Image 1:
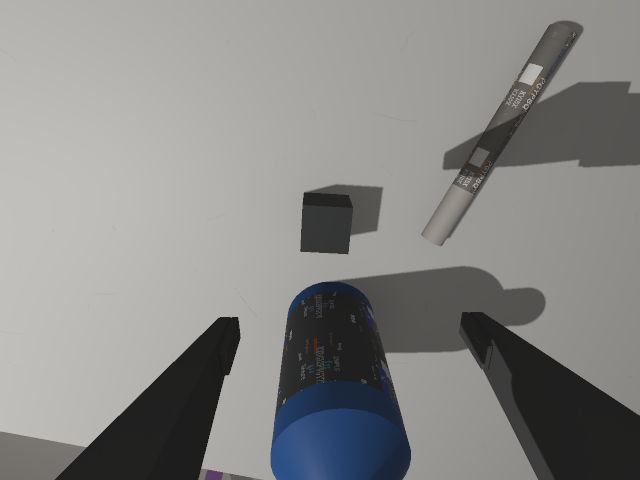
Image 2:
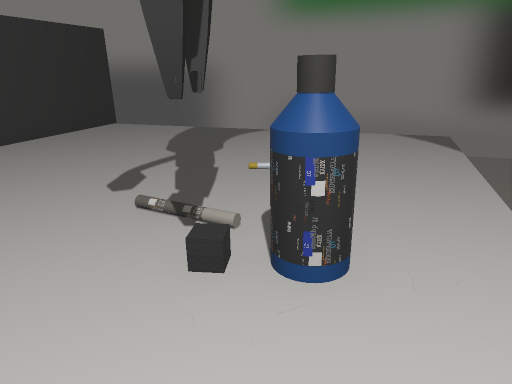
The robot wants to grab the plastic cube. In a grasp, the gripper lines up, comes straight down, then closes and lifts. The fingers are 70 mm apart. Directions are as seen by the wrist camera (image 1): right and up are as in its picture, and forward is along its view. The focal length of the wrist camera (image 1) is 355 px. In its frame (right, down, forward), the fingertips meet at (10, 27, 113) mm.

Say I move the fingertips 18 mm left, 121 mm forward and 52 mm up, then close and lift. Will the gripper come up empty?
No.

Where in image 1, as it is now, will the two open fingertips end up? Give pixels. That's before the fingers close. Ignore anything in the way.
(254, 203) and (360, 201)
